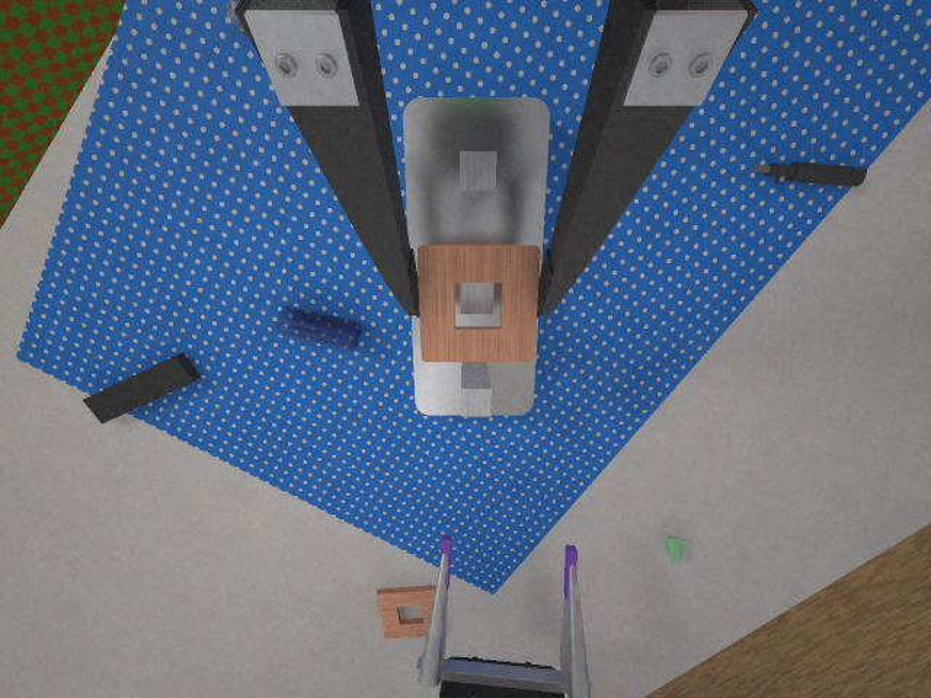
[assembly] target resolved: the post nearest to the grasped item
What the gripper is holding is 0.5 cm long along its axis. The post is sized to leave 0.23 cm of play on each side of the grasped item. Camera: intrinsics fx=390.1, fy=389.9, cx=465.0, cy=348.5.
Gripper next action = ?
It's lined up and straight, so slide it straight on.
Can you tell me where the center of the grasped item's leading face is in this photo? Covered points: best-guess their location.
(477, 304)
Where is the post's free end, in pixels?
(476, 297)
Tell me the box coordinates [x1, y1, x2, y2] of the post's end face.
[460, 281, 493, 313]
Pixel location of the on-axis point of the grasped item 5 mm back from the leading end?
(478, 306)
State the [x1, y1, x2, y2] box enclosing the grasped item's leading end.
[418, 244, 538, 358]
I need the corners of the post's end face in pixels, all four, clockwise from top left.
(460, 281), (493, 281), (493, 313), (460, 313)
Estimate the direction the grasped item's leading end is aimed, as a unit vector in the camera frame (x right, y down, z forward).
[0.00, -0.31, 0.95]
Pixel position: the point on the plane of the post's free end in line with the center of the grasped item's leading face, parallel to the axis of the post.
(476, 297)
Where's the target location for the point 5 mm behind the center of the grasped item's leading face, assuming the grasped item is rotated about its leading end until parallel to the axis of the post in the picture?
(478, 306)
